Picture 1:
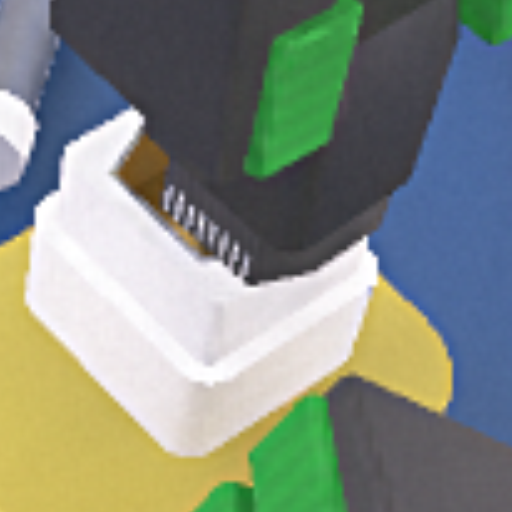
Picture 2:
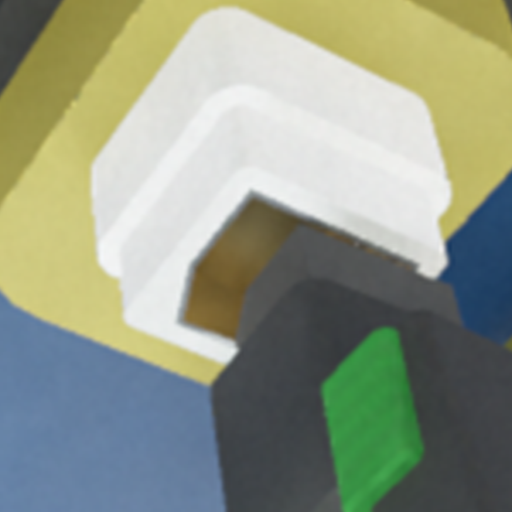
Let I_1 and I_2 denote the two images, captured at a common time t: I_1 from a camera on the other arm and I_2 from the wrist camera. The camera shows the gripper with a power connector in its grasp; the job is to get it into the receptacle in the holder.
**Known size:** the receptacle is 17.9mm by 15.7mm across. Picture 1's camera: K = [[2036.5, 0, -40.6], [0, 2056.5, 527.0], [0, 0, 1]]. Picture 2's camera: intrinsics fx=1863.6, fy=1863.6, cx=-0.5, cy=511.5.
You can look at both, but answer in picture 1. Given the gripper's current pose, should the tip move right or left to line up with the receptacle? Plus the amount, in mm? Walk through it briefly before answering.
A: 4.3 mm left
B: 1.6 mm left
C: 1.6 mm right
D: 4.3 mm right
Tip at (260, 210), receptacle at (220, 178)
Gap along the axis ≈ 0.1 mm
Pushed straight in, it lands at (259, 211)
Its miss has a component of 45.8 px right
Scale that way ≈ 10.56 px/mm
Offset = 45.8 / 10.56 = 4.3 mm
Answer: A
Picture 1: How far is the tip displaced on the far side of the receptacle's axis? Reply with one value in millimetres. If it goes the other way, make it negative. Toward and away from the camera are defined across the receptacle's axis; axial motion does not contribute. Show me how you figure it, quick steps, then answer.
Picture 1: tip at (260, 210), receptacle at (220, 178)
Picture 2: tip at (330, 307), receptacle at (283, 289)
Let g be the gap along the axis, d the offset away from picture 1's camera, and s the offset to the right in picture 1
s ≈ 4.3 mm
In picture 1 it looks -2.1 mm out along the axis: 0.68 g + 0.73 d - 0.01 s = -2.1
In picture 2 it looks 2.6 mm out along the axis: 0.68 g - 0.73 d + 0.07 s = 2.6
Solving: g = 0.2 mm, d = -3.0 mm
Answer: -3.0
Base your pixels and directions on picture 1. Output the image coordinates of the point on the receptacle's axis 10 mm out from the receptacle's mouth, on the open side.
(237, 104)
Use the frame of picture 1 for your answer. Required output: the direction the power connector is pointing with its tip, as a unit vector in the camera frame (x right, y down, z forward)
[-0.05, 0.53, 0.85]
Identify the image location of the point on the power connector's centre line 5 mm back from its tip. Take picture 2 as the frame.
(337, 343)
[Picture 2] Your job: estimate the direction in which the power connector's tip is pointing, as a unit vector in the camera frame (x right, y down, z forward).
[-0.02, -0.75, 0.66]
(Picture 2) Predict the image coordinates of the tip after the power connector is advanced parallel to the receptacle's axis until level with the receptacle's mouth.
(330, 306)
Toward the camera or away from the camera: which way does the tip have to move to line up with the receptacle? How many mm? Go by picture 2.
Toward, 3.4 mm
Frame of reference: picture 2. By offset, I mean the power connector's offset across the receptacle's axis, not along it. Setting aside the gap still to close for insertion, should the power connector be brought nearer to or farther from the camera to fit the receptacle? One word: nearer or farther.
nearer
